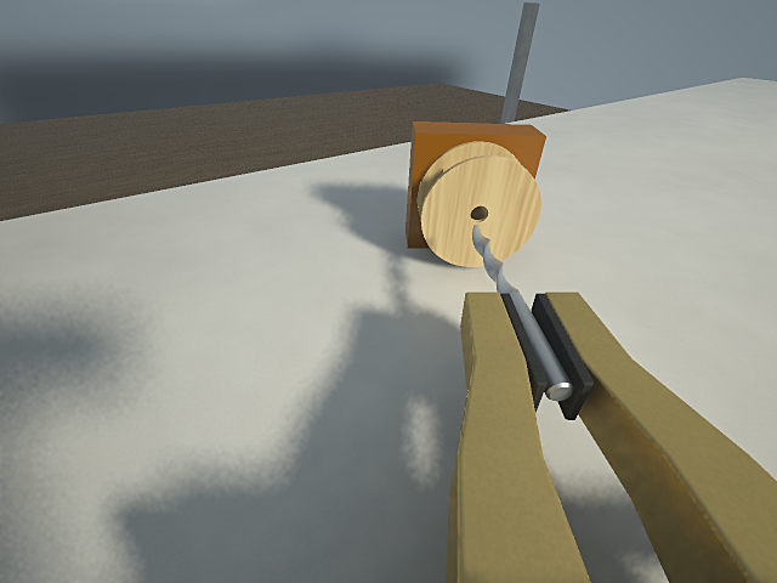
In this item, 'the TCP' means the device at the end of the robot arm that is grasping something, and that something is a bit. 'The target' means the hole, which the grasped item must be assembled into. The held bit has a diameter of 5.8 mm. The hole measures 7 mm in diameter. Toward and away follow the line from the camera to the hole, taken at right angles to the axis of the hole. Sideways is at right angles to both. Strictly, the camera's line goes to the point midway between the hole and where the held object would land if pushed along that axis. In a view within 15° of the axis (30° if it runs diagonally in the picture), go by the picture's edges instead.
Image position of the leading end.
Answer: [476, 231]
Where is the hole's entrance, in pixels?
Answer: [479, 214]
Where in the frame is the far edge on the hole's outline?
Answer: [482, 221]
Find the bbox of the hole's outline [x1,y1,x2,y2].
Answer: [470, 206, 488, 222]
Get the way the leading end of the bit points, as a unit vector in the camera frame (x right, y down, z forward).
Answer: [-0.06, -0.60, 0.80]
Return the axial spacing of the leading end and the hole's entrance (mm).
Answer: 15.2 mm
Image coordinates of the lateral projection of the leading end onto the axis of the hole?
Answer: [488, 232]
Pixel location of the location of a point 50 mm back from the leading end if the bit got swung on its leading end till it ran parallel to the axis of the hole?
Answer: [516, 324]
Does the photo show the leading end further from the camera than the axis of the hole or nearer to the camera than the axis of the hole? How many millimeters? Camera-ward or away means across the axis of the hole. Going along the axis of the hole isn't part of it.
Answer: Nearer, 2.6 mm
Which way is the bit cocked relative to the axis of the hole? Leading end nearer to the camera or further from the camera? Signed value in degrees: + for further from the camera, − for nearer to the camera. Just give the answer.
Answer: -1
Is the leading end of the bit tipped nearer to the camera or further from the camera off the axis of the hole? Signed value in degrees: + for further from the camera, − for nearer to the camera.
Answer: -1
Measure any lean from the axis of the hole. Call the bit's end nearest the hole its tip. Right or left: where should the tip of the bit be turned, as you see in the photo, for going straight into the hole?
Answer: right
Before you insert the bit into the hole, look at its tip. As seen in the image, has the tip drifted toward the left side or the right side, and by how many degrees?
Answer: The left side, 2 degrees
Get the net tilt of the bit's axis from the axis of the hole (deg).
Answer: 2°
